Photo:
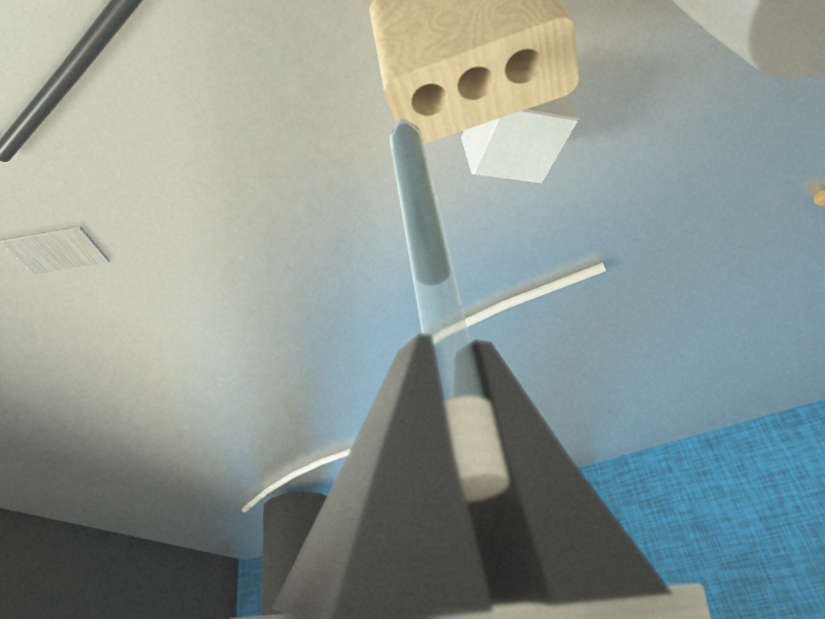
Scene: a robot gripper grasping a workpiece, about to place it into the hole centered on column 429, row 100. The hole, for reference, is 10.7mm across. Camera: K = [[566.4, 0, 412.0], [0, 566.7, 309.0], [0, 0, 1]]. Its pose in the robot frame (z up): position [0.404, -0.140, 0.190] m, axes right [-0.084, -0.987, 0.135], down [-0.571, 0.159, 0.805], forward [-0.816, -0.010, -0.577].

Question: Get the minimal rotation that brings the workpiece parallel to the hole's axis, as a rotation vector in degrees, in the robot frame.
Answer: [0, -4, 0]
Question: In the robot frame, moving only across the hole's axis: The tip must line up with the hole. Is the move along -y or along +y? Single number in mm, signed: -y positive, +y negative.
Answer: 9.3
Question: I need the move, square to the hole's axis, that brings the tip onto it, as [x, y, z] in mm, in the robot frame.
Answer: [-5.9, -9.3, 0.0]
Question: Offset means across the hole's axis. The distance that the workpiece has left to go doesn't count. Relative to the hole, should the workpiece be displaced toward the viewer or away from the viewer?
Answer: Away from the viewer
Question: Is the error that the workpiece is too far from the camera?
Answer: No
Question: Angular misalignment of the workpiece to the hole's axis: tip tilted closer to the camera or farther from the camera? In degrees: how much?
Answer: farther, 4°
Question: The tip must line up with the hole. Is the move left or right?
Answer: right
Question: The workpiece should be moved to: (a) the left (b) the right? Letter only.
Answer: b
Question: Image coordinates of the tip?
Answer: x=402, y=121
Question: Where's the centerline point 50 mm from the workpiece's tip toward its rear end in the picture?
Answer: x=428, y=252
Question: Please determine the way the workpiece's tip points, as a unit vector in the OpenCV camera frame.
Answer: [-0.12, -0.76, 0.63]
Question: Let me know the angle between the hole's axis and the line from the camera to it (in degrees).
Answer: 35°
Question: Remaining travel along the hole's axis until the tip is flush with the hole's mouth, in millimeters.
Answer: 15.9 mm
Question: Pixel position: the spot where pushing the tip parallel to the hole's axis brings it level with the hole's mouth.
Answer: x=395, y=87
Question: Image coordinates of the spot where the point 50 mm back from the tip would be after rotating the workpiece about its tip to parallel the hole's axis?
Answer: x=431, y=263
